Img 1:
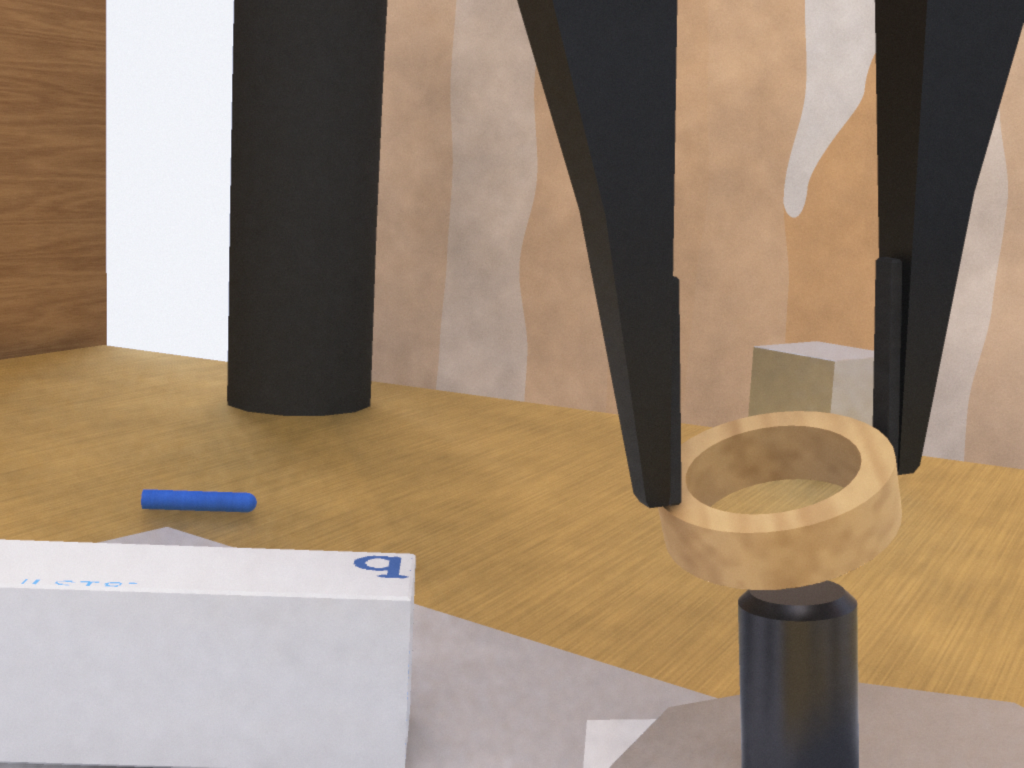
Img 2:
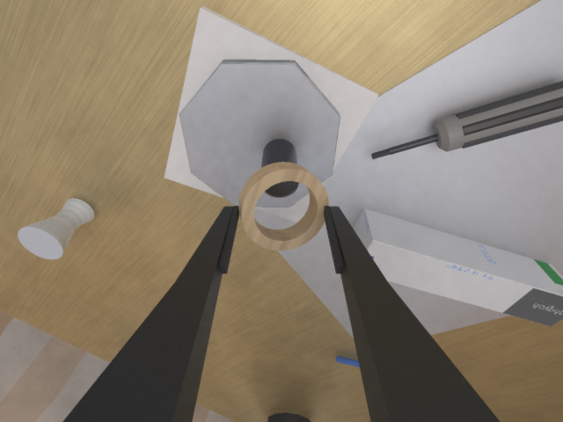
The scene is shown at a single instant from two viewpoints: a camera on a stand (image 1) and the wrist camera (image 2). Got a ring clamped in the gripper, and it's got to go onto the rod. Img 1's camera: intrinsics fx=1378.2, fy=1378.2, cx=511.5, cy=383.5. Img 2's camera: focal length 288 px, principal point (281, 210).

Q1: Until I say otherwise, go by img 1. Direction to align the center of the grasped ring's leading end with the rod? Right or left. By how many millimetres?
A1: Right, 2.4 mm

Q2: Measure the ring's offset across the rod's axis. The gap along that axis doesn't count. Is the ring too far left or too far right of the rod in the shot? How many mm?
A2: Left, 2.4 mm

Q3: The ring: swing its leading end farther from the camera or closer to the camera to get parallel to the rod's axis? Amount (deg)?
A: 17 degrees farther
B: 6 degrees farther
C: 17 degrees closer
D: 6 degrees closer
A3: C

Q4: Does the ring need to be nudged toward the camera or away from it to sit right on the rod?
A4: Toward it

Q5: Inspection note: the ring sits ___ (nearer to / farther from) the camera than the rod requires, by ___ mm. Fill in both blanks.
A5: Farther from, 3.0 mm

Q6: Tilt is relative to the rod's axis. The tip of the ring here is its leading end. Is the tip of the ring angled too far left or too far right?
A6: Too far right

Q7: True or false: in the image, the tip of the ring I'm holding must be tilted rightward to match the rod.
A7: False

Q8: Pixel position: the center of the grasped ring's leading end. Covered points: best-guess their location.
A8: (781, 523)

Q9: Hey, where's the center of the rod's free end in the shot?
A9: (796, 590)

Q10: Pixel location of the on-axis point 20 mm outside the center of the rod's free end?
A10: (795, 474)

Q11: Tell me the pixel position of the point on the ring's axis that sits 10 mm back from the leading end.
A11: (772, 472)

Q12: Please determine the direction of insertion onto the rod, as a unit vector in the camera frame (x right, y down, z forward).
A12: [0.05, 0.99, 0.16]

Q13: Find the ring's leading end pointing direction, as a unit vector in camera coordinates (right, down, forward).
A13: [0.22, 0.89, 0.40]

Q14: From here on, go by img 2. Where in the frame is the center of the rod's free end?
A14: (279, 183)

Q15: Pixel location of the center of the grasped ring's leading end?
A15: (280, 202)

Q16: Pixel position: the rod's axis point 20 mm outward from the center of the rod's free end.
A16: (279, 207)

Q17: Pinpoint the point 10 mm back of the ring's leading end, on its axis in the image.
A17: (286, 211)

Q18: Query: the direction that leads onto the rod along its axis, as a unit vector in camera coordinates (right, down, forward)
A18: [0.00, -0.60, 0.80]

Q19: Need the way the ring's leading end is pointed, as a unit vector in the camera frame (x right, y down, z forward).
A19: [-0.24, -0.42, 0.88]

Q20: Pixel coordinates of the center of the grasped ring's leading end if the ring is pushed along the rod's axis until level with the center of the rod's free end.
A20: (280, 190)

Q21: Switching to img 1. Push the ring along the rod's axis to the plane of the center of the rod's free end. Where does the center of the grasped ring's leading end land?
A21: (782, 584)

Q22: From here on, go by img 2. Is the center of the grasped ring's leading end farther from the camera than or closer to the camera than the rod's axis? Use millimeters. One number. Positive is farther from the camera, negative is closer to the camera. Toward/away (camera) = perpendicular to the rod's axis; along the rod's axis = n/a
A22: 3.8

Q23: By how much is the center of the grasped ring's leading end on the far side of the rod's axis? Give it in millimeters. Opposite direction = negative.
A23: 3.8
